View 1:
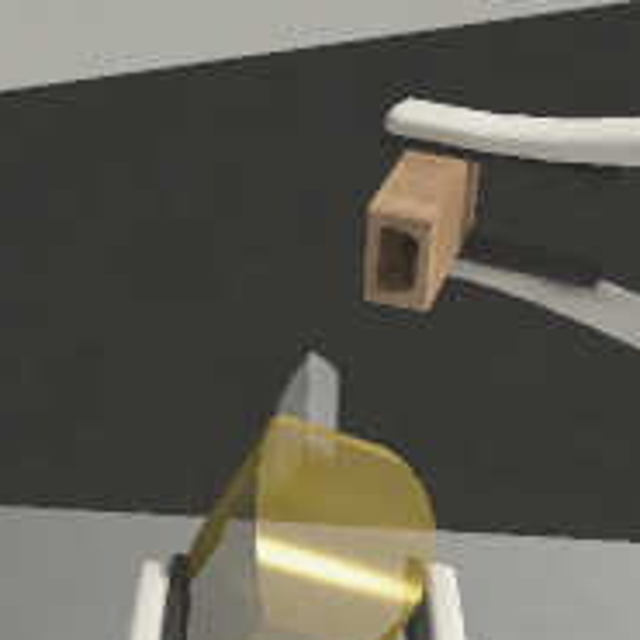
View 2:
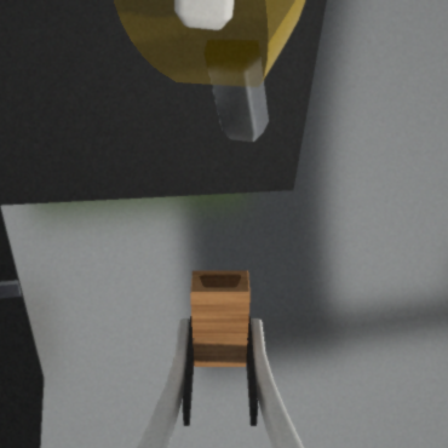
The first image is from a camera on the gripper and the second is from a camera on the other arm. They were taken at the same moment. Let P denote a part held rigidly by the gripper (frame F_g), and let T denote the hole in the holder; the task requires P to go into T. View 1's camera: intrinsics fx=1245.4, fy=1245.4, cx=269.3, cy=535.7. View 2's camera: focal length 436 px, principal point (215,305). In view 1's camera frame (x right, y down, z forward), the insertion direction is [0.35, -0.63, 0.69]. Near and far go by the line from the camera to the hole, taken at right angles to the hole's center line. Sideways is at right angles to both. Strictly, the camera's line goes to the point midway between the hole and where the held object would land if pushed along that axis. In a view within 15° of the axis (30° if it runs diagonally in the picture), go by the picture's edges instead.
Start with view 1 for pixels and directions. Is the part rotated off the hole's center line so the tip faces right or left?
left
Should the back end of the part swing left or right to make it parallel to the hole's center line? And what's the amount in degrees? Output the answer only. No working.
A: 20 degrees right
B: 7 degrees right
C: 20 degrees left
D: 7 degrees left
C
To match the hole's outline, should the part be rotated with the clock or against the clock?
against
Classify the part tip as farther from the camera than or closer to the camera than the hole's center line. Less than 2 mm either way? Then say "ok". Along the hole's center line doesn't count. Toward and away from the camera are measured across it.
closer
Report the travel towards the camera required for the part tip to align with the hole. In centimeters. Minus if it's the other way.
-0.48
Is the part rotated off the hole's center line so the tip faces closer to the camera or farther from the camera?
closer
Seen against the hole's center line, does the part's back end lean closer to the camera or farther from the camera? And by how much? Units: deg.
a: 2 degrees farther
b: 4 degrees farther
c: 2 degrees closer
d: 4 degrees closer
b
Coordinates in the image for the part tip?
(310,374)
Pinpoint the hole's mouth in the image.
(397,261)
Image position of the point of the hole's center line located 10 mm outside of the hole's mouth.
(379,293)
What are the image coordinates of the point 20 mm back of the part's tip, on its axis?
(303,491)
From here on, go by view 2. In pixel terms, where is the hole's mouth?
(220,280)
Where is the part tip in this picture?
(244,135)
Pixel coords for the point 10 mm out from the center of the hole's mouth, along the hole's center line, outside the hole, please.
(220,251)
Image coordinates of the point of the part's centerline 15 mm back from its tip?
(232,71)
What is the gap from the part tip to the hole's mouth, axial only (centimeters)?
4.13
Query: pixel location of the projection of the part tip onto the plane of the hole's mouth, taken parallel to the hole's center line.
(239,280)
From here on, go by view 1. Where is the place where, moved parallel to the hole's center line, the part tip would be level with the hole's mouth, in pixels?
(397,231)
